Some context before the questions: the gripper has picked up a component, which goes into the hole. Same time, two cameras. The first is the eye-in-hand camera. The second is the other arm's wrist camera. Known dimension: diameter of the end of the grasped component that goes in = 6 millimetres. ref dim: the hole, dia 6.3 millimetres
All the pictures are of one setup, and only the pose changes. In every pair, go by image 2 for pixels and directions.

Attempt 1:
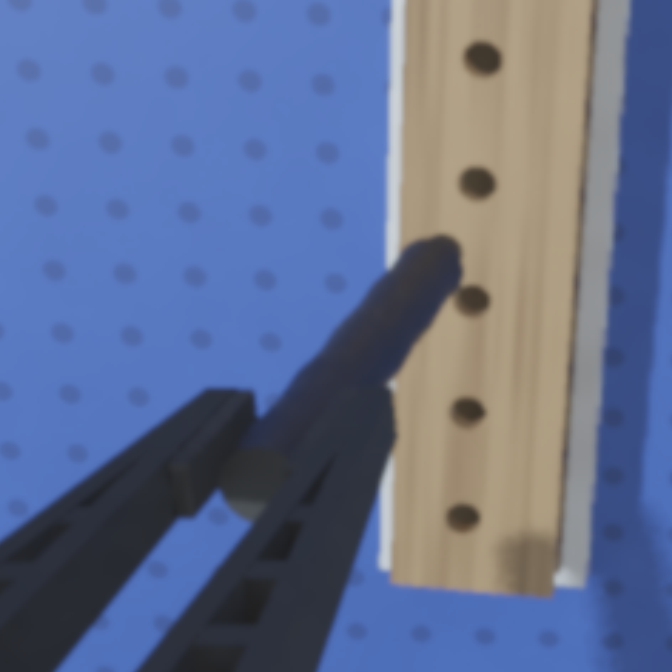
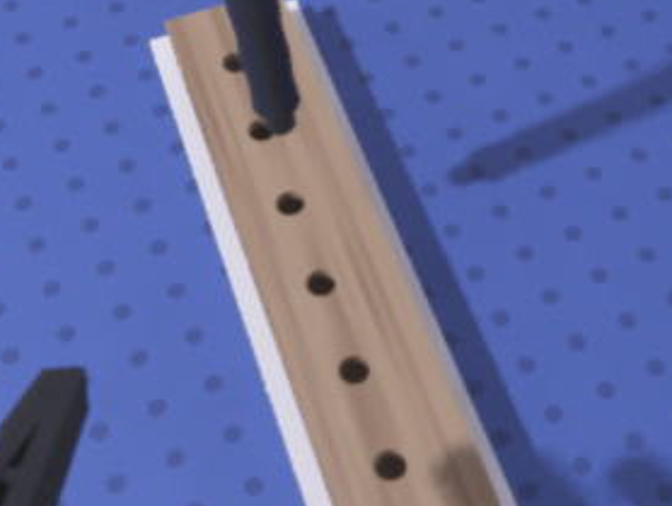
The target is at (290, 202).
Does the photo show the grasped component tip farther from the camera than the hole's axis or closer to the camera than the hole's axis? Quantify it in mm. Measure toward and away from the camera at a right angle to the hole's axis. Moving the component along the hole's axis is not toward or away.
0 mm
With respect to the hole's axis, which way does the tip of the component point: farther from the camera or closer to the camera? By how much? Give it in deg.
3.0° closer
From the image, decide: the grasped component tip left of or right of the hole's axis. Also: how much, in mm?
1 mm right
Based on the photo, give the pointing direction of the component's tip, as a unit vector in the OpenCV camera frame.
[0.04, 0.62, 0.79]

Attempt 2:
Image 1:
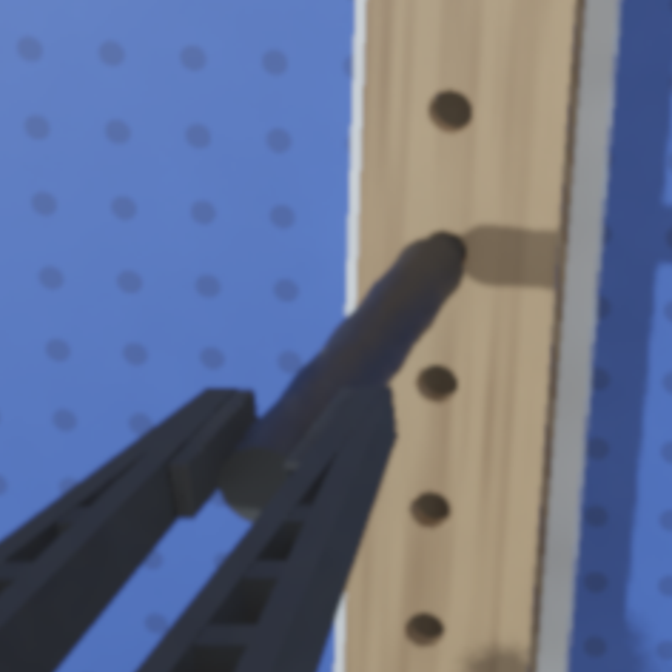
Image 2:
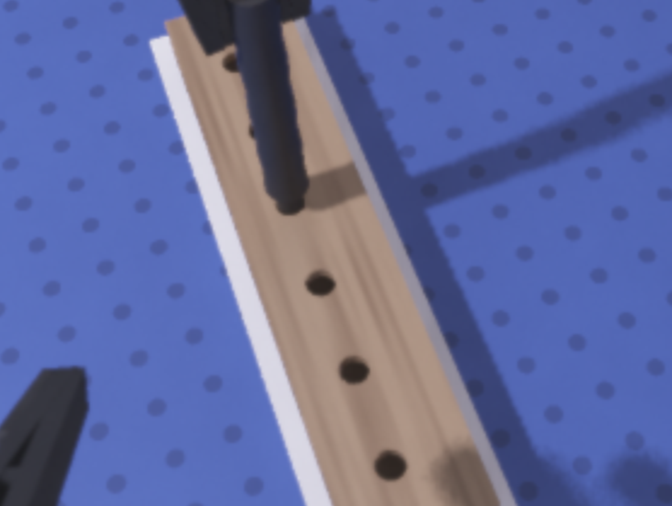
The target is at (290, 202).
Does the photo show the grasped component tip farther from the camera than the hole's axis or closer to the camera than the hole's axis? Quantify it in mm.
0 mm
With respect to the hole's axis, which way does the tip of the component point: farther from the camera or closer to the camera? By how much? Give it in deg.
0.0°
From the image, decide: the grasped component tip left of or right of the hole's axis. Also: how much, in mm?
0 mm
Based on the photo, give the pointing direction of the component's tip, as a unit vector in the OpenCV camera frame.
[-0.01, 0.58, 0.81]

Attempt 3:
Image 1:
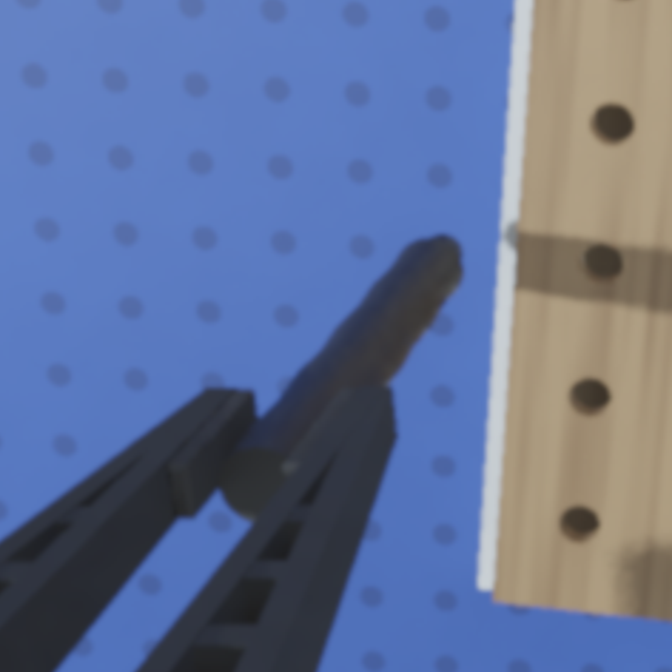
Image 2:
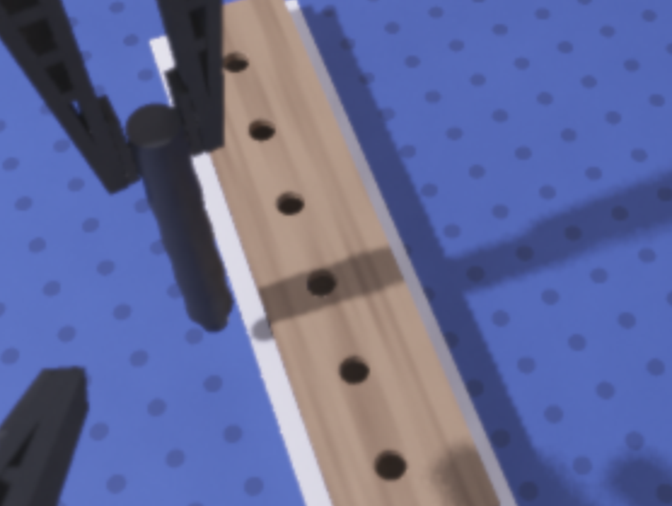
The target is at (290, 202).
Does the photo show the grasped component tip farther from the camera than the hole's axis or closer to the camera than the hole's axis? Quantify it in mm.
24 mm closer
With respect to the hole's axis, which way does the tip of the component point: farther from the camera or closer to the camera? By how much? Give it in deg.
1.0° farther
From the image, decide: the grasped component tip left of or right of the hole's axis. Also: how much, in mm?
22 mm left
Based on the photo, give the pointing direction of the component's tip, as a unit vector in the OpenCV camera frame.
[-0.02, 0.57, 0.82]
